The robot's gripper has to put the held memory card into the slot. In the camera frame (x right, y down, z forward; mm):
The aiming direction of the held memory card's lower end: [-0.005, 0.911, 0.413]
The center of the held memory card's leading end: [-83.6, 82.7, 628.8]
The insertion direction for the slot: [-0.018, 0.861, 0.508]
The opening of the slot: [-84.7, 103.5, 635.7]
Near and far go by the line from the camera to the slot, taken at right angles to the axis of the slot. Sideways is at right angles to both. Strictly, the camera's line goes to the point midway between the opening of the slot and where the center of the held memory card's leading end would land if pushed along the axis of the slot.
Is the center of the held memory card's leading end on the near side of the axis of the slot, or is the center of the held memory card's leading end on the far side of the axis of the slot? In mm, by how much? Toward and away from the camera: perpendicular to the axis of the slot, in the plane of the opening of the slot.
4 mm to the far side

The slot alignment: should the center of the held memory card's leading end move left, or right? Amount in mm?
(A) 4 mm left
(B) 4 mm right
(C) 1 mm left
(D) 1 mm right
C

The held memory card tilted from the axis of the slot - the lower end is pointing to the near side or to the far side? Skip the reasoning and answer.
Near side
